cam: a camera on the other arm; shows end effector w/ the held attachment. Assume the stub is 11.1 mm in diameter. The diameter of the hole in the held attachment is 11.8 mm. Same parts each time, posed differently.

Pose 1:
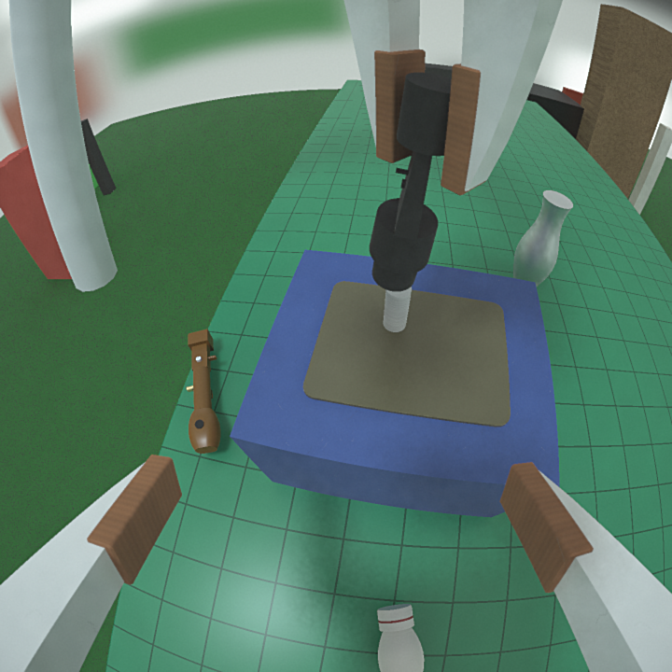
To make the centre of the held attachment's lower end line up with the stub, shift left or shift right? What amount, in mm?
2.8 mm right

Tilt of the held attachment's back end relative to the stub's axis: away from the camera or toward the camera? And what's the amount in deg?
5.2° toward

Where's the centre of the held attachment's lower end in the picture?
(393, 274)

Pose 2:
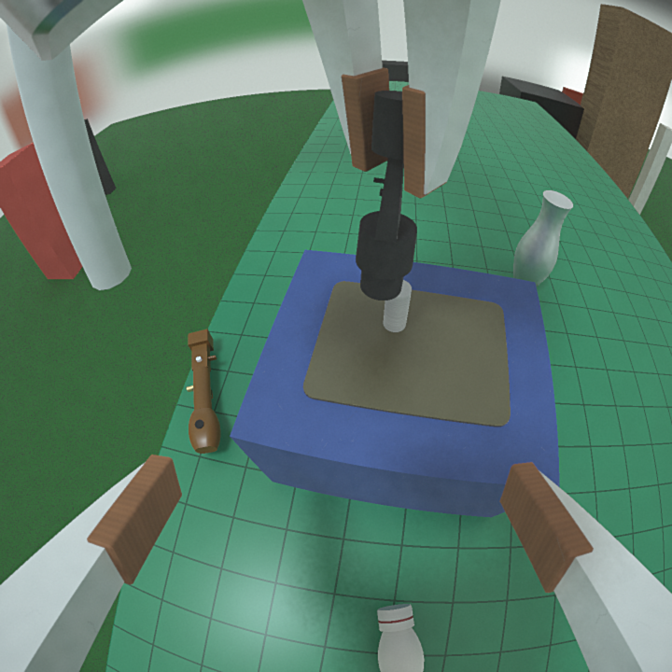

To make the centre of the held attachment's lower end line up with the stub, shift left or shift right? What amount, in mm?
7.7 mm right

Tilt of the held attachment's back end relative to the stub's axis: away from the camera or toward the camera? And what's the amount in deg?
3.7° away

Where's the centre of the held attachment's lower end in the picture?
(380, 286)

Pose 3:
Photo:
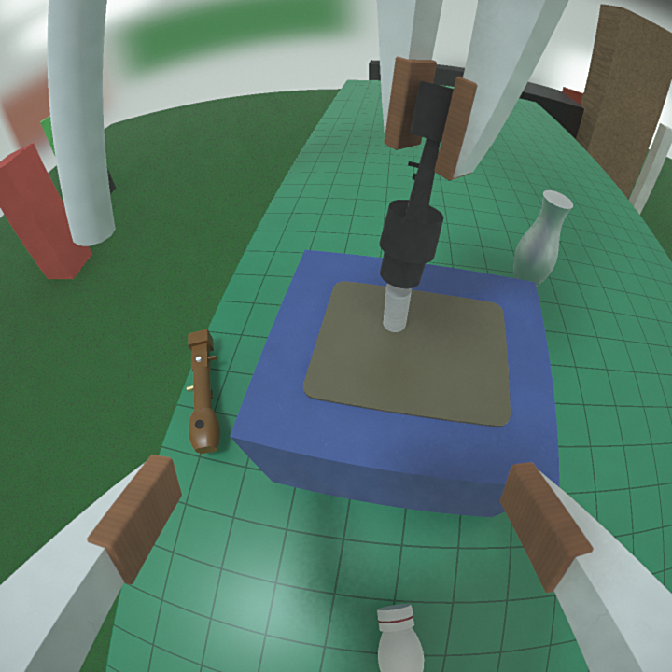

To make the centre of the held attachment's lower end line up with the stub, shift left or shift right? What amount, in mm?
0.1 mm right

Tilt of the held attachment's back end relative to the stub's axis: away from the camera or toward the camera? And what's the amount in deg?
11.3° away

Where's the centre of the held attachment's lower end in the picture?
(400, 276)

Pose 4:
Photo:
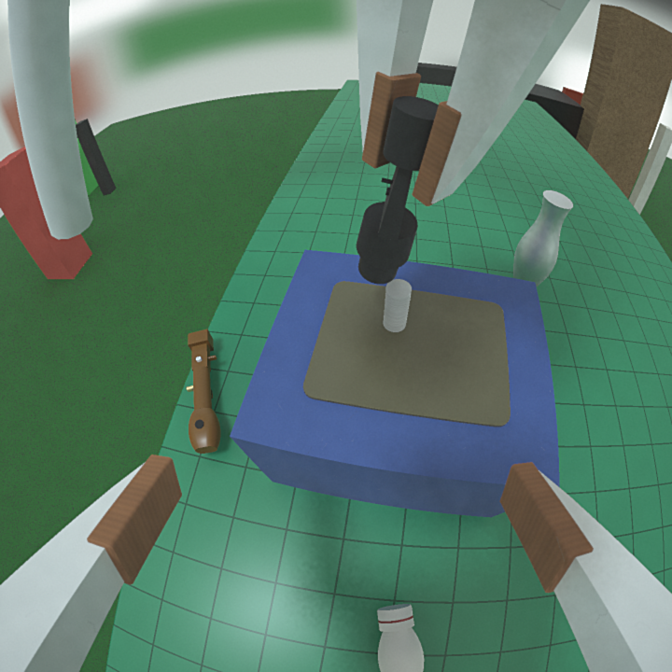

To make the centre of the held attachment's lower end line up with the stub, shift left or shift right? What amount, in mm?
10.1 mm right

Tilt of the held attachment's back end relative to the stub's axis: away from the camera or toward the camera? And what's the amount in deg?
7.4° toward

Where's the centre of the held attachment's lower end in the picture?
(377, 268)

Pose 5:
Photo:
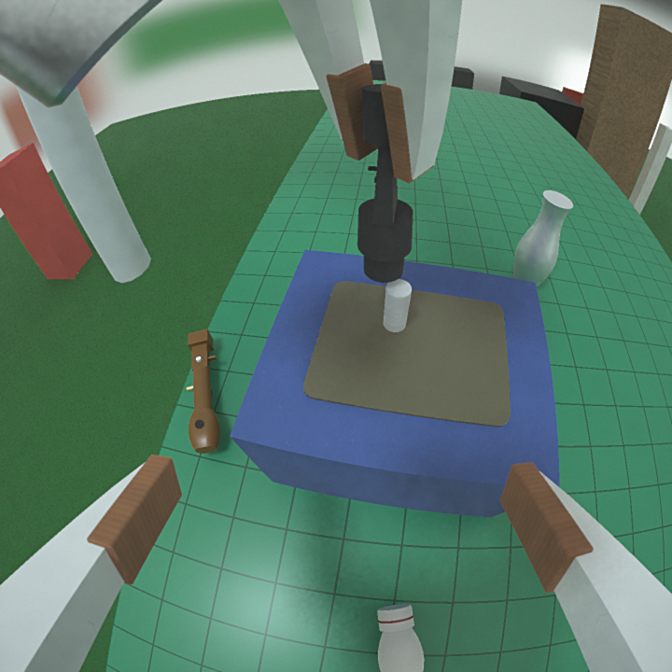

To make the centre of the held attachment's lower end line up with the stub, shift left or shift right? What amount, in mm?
7.4 mm right

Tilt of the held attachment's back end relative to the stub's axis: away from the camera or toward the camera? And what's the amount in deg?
2.7° away

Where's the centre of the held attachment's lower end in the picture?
(383, 270)

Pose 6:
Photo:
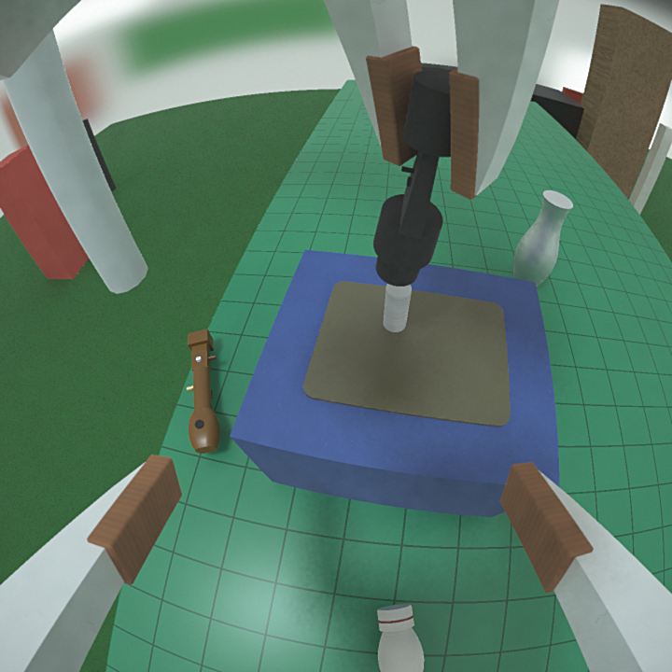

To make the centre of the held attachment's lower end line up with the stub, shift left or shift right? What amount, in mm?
1.6 mm right

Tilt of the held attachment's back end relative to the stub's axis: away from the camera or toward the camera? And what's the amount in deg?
8.4° toward

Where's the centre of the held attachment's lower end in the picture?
(397, 269)

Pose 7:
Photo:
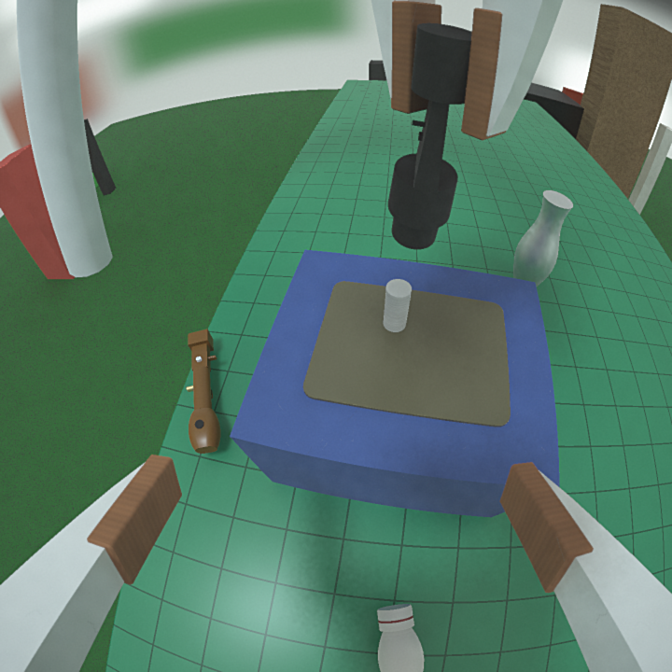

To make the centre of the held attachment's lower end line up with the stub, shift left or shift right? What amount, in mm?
3.3 mm left

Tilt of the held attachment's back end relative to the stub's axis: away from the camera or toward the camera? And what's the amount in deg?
9.7° toward

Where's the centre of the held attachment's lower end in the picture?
(413, 233)

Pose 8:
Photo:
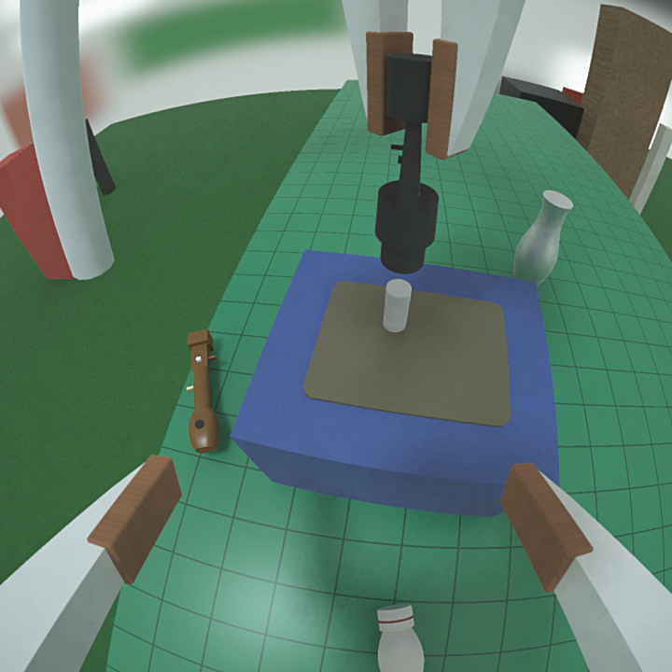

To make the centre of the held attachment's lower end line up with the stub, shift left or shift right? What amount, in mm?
0.0 mm

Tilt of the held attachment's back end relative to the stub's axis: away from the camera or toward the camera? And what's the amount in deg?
0.0°

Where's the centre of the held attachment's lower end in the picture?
(402, 259)
